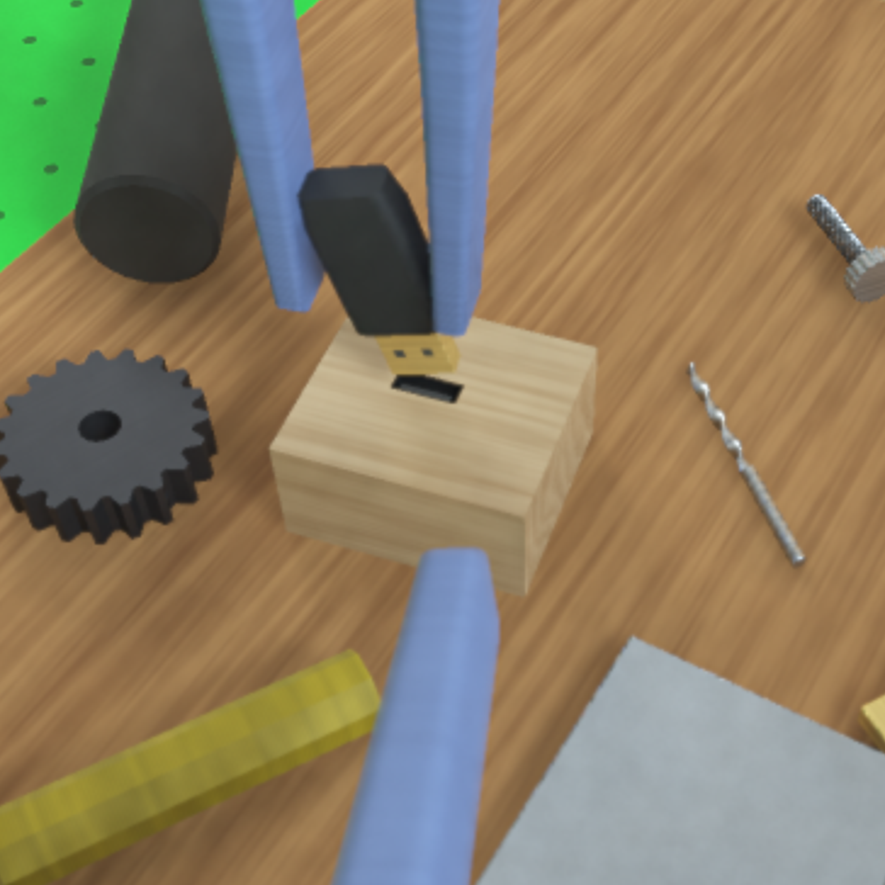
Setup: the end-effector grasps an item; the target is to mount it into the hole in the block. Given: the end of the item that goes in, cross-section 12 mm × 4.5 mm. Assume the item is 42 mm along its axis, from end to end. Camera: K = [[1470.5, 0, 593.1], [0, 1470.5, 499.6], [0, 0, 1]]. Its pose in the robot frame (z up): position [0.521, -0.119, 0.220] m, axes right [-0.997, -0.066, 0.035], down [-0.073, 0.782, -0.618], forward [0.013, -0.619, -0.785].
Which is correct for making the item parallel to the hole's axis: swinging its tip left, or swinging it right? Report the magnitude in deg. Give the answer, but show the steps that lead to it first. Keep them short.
Tip at x=427, y=365
30 mm back along its center line: x=369, y=240
If it were straight, that would be at x=417, y=237
The difference has a component of 48.0 px left
At about 6.25 px/mm, that's 48.0 / 6.25 = 7.7 mm
Its tail end leans asin(7.7 / 30) = 15° that way, so its tip points right
Answer: Left, 15°
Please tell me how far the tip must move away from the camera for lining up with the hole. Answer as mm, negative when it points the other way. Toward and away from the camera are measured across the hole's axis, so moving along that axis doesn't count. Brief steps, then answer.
Tip at x=427, y=365, hole at x=427, y=386
Gap along the axis ≈ 5.5 mm
Pushed straight in, it lands at x=428, y=386
Its miss has a component of 0.3 px towards the camera
Scale that way ≈ 4.09 px/mm
Offset = 0.3 / 4.09 = 0.1 mm
Answer: +0.1
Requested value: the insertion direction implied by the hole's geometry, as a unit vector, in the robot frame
[0.00, 0.00, -1.00]
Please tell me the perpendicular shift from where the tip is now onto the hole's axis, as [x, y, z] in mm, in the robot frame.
[0.2, 0.0, 0.0]
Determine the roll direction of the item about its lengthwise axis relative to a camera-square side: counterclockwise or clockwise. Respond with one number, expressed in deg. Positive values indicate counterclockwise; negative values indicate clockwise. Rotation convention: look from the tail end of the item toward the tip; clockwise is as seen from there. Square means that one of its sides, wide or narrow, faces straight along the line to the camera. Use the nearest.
-32
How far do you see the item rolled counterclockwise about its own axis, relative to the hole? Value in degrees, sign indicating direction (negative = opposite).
+7
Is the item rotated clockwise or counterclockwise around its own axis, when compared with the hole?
Counterclockwise
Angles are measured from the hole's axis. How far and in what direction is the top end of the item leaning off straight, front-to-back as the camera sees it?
2° away from the camera
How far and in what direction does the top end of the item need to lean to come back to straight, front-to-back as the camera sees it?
2° toward the camera
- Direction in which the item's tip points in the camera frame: [0.22, 0.60, 0.77]
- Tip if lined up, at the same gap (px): x=425, y=365
